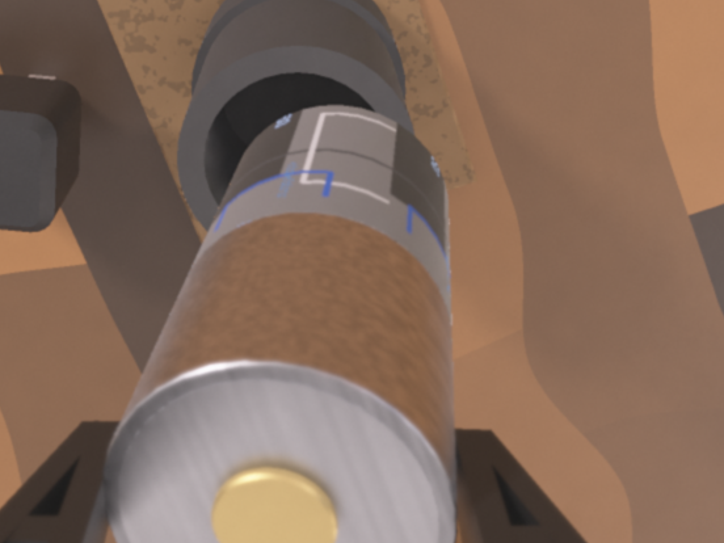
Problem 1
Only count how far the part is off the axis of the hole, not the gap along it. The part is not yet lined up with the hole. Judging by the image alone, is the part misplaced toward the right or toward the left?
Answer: Toward the right
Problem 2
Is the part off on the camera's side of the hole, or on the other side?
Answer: the camera's side
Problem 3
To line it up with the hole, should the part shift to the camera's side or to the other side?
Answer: the other side
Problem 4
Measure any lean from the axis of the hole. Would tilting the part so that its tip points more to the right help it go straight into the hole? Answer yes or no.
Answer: no
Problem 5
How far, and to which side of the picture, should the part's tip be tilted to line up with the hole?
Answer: 8° to the left
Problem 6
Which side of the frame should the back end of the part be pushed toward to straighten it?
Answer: Right
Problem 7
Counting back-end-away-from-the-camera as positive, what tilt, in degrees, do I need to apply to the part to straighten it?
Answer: -2 degrees
